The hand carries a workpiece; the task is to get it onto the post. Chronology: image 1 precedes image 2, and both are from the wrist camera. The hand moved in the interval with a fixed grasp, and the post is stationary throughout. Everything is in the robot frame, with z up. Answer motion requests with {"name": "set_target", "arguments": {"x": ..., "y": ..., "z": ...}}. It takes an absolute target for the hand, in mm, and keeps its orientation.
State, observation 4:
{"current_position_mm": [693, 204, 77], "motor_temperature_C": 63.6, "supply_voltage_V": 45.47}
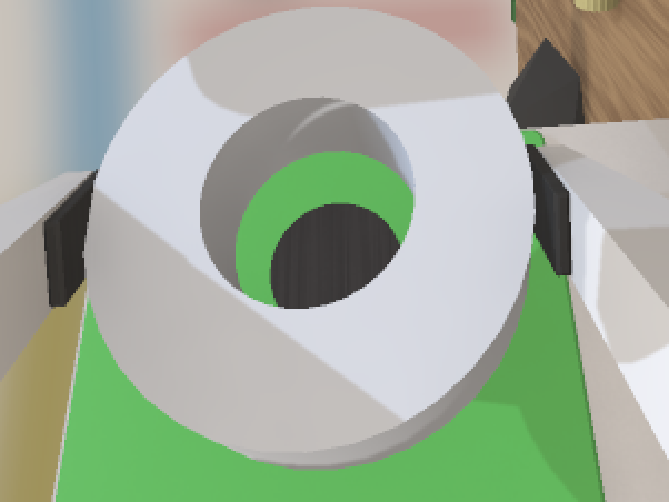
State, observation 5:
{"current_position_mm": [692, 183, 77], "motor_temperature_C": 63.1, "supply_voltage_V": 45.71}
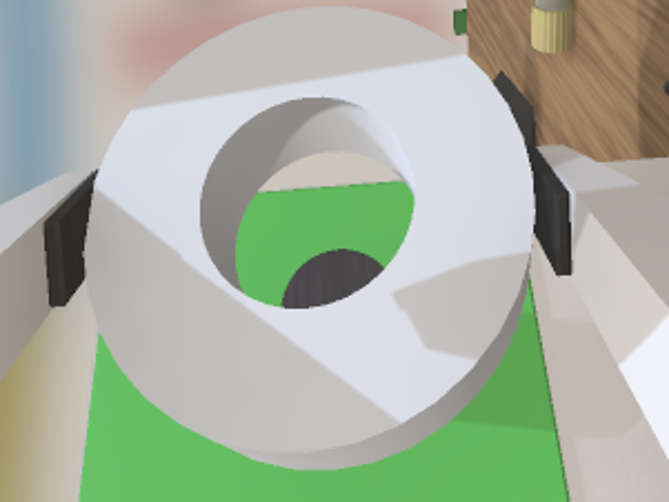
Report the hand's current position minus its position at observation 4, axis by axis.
[-1, -21, 0]
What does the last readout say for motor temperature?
63.1 C
